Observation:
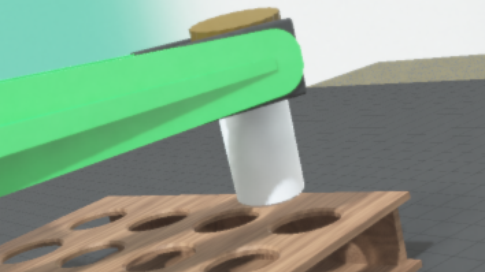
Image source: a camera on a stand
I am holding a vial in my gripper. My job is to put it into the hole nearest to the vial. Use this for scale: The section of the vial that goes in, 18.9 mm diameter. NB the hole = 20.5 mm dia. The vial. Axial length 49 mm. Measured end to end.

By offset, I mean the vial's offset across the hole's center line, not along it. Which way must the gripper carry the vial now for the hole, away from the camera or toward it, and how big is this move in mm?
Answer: Away from the camera, 3 mm.

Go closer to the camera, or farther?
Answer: Farther.

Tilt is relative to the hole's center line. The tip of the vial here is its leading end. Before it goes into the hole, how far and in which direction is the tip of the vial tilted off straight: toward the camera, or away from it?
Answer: 6° away from the camera

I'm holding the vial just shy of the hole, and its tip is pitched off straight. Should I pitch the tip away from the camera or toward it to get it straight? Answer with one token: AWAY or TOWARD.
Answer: TOWARD

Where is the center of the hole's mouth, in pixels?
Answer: (305,220)

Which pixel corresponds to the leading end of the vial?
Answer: (271,194)

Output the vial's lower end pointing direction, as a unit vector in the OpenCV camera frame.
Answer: [0.20, 0.89, 0.41]

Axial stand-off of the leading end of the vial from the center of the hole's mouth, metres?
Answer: 0.010 m

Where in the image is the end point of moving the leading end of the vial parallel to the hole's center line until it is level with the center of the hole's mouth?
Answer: (279,229)

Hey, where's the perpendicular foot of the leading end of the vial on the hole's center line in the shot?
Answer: (297,185)

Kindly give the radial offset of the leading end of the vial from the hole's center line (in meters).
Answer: 0.008
